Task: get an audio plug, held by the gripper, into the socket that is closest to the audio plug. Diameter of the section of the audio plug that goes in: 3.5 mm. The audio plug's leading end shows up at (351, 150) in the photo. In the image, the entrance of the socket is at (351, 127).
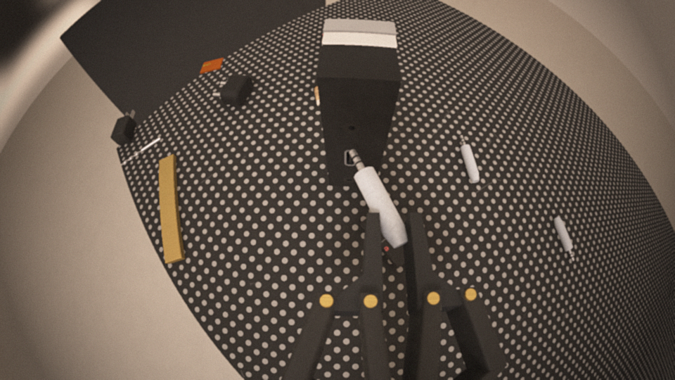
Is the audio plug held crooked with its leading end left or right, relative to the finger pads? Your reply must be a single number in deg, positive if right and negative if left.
-25

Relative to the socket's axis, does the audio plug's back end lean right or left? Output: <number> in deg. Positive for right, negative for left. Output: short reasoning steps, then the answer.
Leading end at (351, 150)
50 mm back along its center line: (399, 241)
If it were straight, that would be at (346, 251)
The difference has a component of 52.5 px right
At about 2.32 px/mm, that's 52.5 / 2.32 = 22.6 mm
Its back end leans asin(22.6 / 50) = 27° that way, so its leading end points left
So: 27
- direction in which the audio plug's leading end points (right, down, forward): [-0.39, -0.83, 0.39]
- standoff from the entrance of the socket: 14.2 mm
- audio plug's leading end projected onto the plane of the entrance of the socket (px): (352, 128)
